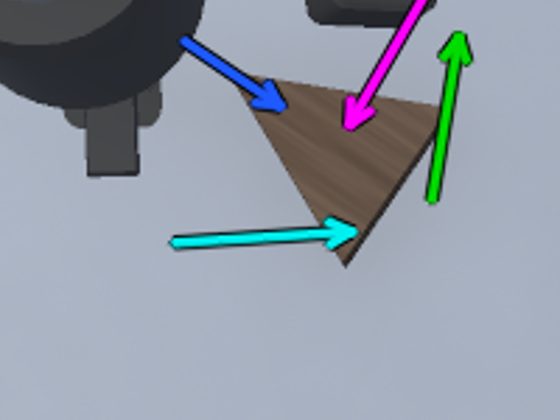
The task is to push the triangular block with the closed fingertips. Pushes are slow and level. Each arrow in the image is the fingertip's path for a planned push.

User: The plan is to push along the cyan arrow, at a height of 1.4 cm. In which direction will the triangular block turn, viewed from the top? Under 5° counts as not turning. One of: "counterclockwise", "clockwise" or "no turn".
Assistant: counterclockwise

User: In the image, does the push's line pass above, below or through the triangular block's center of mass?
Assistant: Below it

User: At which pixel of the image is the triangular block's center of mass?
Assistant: [341, 151]

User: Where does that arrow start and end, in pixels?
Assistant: From [175, 242] to [351, 231]
